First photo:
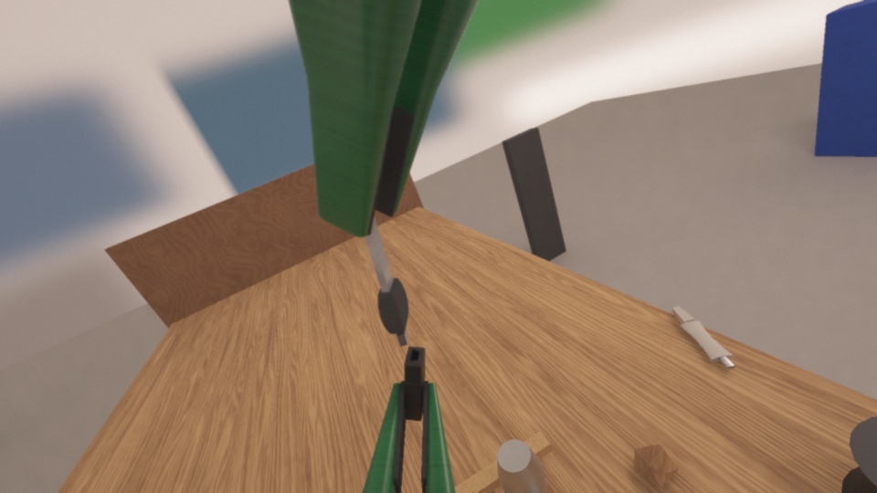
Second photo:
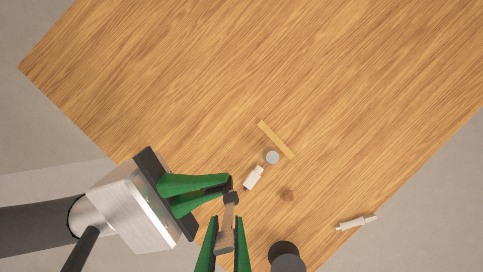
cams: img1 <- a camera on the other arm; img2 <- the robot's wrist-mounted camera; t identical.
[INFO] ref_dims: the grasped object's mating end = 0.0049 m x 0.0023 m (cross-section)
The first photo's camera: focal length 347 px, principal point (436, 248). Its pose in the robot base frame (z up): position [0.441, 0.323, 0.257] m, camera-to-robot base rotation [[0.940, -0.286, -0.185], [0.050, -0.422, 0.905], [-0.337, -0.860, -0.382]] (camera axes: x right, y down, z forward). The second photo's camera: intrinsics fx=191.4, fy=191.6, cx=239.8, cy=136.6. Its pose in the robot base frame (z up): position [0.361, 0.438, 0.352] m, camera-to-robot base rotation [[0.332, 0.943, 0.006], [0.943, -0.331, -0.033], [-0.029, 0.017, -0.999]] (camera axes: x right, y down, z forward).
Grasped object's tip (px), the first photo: (405, 341)
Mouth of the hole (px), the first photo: (414, 355)
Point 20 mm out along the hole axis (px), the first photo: (414, 303)
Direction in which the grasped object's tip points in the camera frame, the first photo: [0.19, 0.87, 0.45]
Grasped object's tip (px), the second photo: (232, 190)
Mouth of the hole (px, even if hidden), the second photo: (227, 195)
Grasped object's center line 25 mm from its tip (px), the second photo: (229, 206)
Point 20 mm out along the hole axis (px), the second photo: (227, 213)
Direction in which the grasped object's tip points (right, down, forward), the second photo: [0.02, -0.18, 0.98]
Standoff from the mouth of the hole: 0.4 mm
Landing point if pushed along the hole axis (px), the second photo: (232, 190)
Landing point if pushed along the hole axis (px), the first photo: (405, 342)

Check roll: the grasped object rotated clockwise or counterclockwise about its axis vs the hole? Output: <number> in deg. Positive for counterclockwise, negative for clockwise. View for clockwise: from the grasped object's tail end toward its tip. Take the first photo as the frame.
+2

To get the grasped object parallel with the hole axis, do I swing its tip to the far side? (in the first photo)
Yes

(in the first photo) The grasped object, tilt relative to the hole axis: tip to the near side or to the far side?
Near side

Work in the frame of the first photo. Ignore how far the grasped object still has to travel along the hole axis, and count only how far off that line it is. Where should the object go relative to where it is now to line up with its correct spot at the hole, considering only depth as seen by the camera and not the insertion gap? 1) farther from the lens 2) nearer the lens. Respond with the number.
2

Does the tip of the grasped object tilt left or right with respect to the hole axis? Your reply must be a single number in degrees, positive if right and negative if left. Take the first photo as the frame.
+12

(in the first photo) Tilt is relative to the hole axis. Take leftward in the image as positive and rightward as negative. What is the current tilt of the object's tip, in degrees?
-12°

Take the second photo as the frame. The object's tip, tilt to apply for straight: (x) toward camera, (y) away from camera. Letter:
x

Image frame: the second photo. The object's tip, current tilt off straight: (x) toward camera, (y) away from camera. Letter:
y
